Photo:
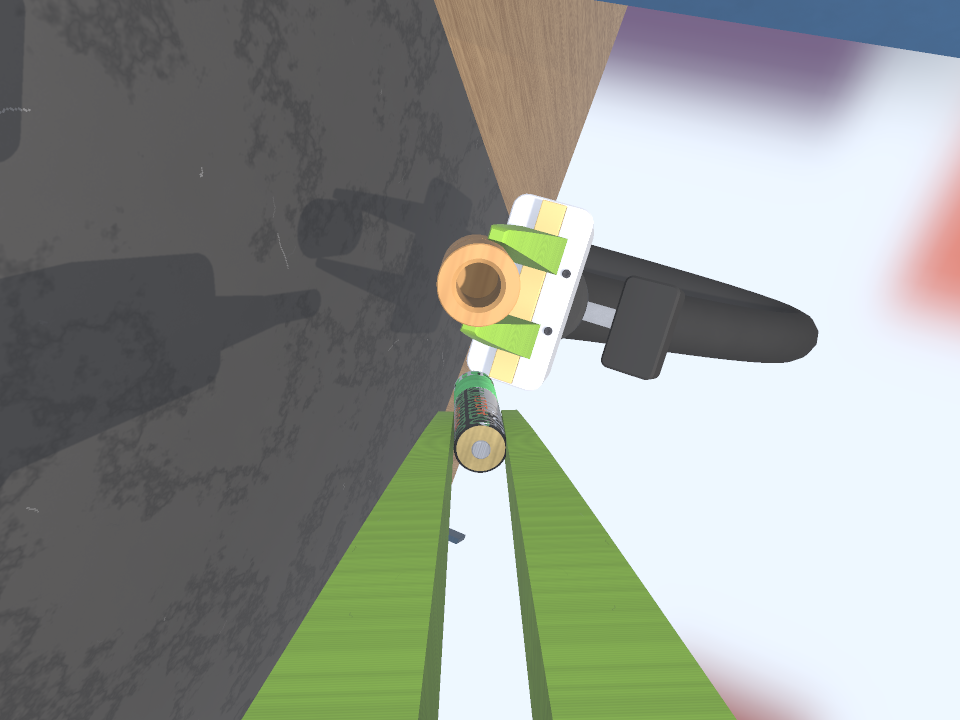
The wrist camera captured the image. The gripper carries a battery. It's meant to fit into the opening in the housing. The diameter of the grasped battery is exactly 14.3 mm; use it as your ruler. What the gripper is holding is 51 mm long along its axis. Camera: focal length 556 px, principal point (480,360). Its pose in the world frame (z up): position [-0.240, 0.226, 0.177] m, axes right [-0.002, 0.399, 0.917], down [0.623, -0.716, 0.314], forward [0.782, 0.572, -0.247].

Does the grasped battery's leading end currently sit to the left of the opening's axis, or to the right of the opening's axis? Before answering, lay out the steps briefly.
Tip at (474,390), opening at (478,286)
Gap along the axis ≈ 0.3 mm
Pushed straight in, it lands at (474,389)
Its miss has a component of 4.6 px to the left
Scale that way ≈ 2.93 px/mm
Offset = 4.6 / 2.93 = 1.6 mm
=> Left

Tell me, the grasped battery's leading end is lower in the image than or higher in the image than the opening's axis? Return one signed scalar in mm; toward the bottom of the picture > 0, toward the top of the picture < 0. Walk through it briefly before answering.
Tip at (474,390), opening at (478,286)
Gap along the axis ≈ 0.3 mm
Pushed straight in, it lands at (474,389)
Its miss has a component of 103.4 px toward the bottom of the picture
Scale that way ≈ 2.84 px/mm
Offset = 103.4 / 2.84 = 36.4 mm
=> 36.4

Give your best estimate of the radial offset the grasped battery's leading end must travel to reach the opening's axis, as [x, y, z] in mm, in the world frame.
[-29.9, 19.6, -6.9]

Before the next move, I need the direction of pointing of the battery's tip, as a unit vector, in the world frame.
[0.60, 0.72, -0.36]

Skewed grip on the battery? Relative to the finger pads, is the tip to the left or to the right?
Left

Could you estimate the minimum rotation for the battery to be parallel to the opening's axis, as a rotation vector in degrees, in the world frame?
[1, 0, 2]

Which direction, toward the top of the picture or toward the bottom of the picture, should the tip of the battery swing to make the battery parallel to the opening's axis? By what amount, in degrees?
Up, 2 deg

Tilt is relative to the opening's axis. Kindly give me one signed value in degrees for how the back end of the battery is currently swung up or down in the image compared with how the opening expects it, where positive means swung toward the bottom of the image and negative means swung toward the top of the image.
-2°
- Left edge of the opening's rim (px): (455,286)
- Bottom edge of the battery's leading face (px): (474,409)
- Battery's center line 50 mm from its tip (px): (480,448)
